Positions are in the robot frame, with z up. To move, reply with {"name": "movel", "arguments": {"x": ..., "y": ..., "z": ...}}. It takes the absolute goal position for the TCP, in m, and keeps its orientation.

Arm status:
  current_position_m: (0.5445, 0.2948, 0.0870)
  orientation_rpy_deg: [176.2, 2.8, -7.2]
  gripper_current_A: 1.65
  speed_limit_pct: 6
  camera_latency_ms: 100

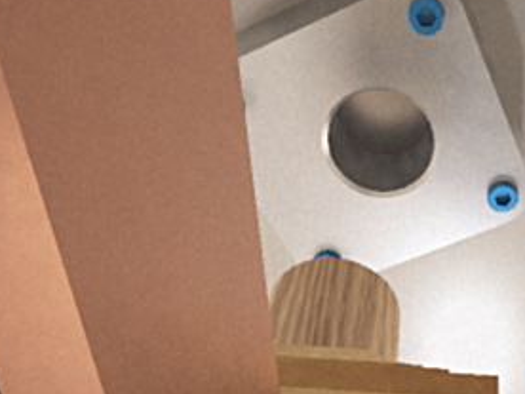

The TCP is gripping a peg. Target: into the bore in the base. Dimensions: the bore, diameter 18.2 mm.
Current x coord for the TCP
0.5445 m

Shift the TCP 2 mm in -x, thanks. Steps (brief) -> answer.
Now at (0.5445, 0.2948, 0.0870)
Move by (-0.0020, 0.0000, 0.0000)
x: 0.5445 - 0.0020 = 0.5425
y: 0.2948 + 0.0000 = 0.2948
z: 0.0870 + 0.0000 = 0.0870
So: {"name": "movel", "arguments": {"x": 0.5425, "y": 0.2948, "z": 0.0870}}
